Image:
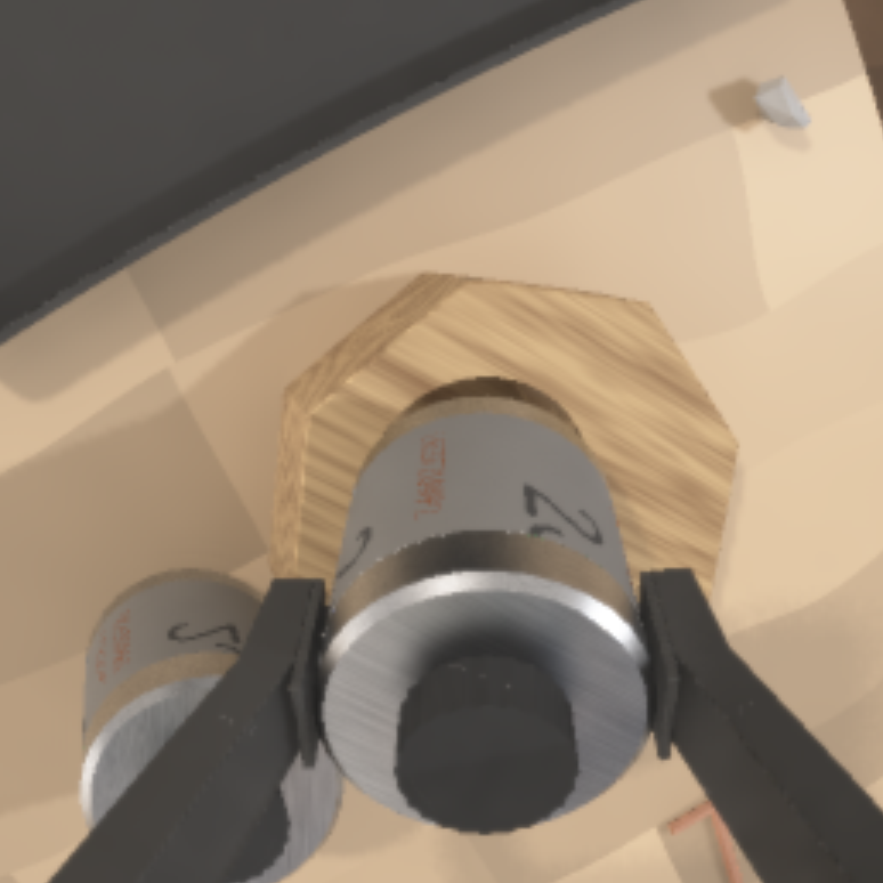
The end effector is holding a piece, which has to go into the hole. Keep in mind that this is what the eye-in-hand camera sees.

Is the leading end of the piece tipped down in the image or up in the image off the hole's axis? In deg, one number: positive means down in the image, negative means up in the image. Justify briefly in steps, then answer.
Leading end at [480, 511]
50 mm back along its center line: [483, 649]
If it were straight, that would be at [573, 588]
The difference has a component of 56.6 px down in the image
At about 5.15 px/mm, that's 56.6 / 5.15 = 11.0 mm
Its tail end leans asin(11.0 / 50) = 13° that way, so its leading end points up in the image
Final answer: -13
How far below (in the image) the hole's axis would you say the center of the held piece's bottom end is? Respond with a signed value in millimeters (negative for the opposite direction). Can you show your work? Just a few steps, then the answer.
Leading end at [480, 511], hole at [480, 499]
Gap along the axis ≈ 16.7 mm
Pushed straight in, it lands at [457, 491]
Its miss has a component of 10.0 px up in the image
Scale that way ≈ 4.05 px/mm
Offset = 10.0 / 4.05 = 2.5 mm
Final answer: -2.5
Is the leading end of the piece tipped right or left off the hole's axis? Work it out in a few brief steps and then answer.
Leading end at [480, 511]
50 mm back along its center line: [483, 649]
If it were straight, that would be at [573, 588]
The difference has a component of 81.8 px left
At about 5.26 px/mm, that's 81.8 / 5.26 = 15.6 mm
Its tail end leans asin(15.6 / 50) = 18° that way, so its leading end points right
Final answer: Right
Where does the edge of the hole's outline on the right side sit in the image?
[592, 488]
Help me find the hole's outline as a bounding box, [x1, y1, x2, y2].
[359, 377, 592, 615]
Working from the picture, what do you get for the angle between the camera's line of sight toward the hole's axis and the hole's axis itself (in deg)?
25
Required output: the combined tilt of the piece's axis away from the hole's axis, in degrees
22
